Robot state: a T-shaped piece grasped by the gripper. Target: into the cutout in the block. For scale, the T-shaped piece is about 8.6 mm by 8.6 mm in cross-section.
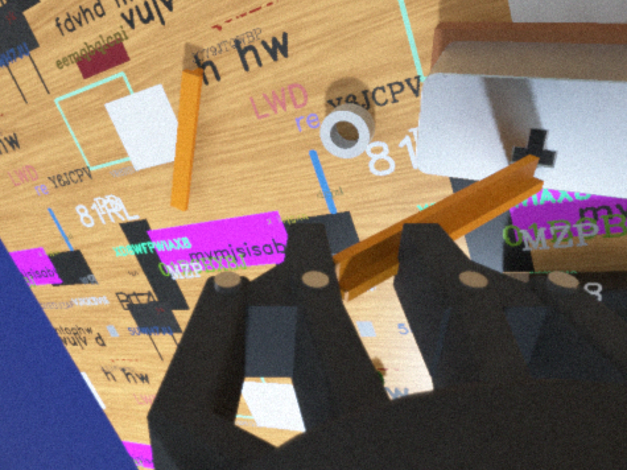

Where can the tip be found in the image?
(531, 169)

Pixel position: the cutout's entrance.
(535, 147)

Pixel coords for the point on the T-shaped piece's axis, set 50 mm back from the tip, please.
(406, 237)

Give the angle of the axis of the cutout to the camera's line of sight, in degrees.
22°

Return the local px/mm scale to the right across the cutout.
4.3

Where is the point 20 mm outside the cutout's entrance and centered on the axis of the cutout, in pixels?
(532, 179)

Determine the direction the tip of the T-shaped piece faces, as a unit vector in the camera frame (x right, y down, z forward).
[0.82, -0.35, 0.45]

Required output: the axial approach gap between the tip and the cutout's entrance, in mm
2.1 mm

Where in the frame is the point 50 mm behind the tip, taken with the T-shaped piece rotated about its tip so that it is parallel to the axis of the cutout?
(522, 273)

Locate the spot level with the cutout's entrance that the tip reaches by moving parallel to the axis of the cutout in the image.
(531, 166)

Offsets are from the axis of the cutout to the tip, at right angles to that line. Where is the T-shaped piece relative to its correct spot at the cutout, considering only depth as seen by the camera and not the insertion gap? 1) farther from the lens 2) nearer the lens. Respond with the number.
1

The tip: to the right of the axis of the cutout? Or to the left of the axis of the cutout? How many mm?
Left, 0.5 mm

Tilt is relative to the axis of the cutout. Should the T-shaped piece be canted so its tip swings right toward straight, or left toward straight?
Left

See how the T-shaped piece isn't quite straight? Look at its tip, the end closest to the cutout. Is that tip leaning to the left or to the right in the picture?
Right
